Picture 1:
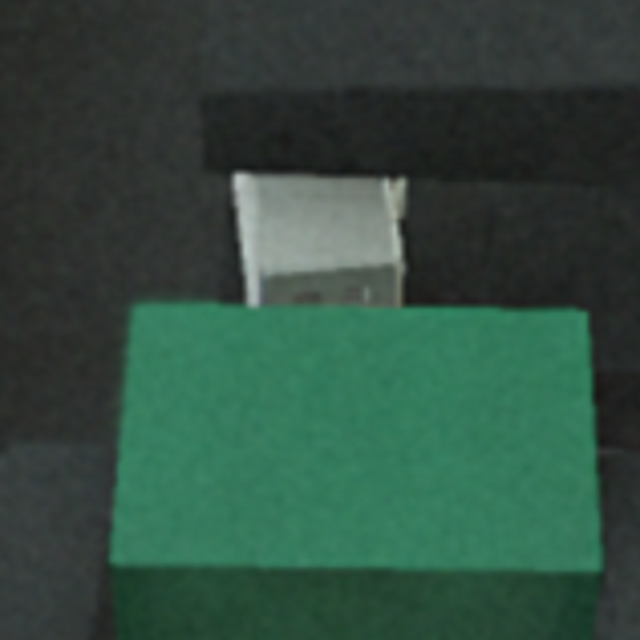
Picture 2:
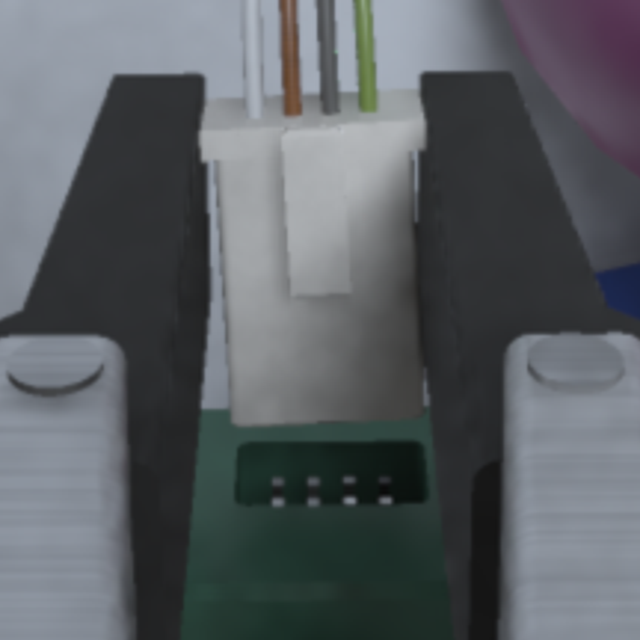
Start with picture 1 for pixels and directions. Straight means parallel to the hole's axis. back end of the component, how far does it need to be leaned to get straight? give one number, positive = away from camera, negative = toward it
+2°
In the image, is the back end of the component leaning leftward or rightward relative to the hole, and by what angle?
Leftward, 8°
